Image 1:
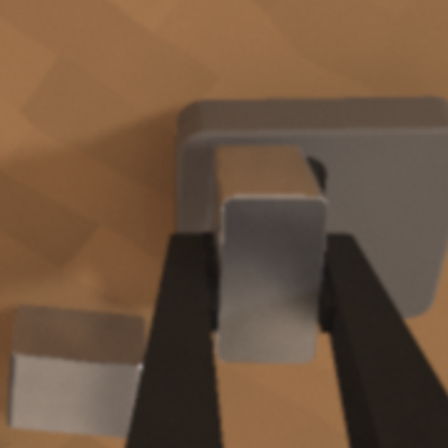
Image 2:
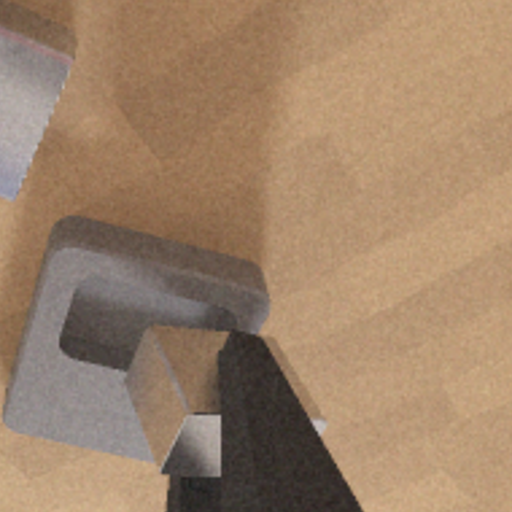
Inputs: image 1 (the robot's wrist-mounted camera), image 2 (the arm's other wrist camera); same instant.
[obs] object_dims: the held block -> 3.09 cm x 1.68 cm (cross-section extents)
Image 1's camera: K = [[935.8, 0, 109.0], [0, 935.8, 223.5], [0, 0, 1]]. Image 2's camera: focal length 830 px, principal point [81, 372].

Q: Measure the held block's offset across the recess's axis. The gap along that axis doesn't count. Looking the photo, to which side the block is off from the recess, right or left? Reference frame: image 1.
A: Left
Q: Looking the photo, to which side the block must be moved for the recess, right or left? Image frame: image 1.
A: Right
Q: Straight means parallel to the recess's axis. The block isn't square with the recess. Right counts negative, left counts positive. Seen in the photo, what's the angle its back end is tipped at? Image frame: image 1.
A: -3°
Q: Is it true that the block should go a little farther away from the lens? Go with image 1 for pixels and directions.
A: Yes
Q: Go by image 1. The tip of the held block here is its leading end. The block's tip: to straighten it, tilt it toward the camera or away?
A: Toward, by 15°.
